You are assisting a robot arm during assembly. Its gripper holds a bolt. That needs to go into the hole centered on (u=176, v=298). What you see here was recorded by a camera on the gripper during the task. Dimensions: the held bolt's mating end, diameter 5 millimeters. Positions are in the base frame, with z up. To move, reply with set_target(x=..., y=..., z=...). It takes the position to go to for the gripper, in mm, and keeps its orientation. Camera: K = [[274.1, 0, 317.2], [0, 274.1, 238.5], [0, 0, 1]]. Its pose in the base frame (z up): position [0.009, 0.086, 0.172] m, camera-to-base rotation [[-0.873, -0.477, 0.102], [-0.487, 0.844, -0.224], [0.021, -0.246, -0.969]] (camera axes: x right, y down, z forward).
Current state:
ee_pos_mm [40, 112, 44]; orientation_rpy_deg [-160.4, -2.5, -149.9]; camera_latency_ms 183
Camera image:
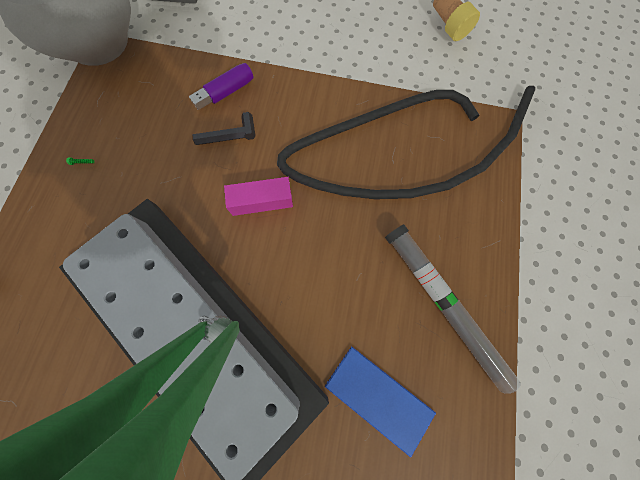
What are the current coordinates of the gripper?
[40, 112, 44]

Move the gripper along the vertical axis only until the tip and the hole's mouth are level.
set_target(x=40, y=112, z=41)

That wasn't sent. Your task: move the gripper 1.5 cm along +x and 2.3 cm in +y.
set_target(x=55, y=135, z=44)
